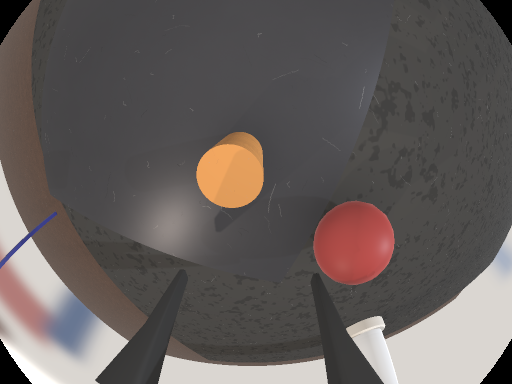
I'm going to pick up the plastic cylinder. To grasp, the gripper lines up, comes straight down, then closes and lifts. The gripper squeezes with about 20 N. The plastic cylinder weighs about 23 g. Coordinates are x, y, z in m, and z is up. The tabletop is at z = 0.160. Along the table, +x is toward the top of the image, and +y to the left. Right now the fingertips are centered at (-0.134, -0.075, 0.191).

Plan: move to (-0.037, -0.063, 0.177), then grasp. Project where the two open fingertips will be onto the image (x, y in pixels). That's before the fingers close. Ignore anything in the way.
(149, 133) and (311, 127)

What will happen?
It slips out as the fingers close.
